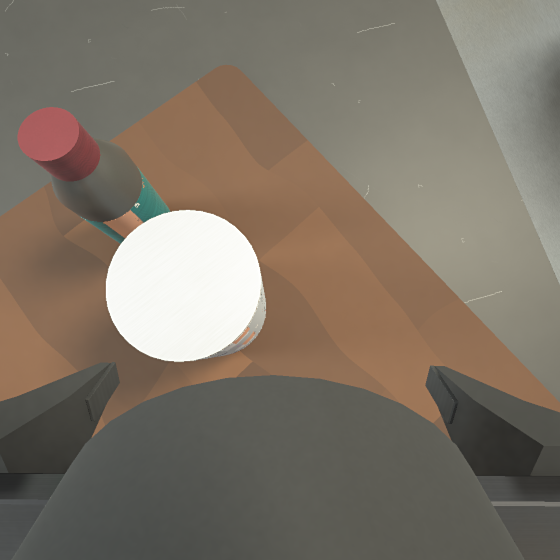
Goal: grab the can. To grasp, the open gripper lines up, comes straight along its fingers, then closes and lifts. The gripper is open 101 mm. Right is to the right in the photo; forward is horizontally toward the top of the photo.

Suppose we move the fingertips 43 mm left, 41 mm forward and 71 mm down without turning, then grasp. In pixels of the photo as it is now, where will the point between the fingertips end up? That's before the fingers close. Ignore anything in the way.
(197, 287)

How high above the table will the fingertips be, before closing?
84 mm

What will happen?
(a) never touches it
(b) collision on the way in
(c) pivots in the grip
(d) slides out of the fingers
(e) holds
e

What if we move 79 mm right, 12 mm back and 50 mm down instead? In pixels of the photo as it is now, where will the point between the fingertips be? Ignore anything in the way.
(442, 392)

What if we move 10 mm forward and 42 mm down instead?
(273, 343)

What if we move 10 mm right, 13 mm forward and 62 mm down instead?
(292, 338)

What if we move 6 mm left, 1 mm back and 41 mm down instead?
(260, 369)

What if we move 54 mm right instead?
(436, 373)

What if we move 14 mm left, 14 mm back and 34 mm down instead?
(240, 401)

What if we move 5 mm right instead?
(288, 373)

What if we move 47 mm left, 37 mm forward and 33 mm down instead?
(167, 282)
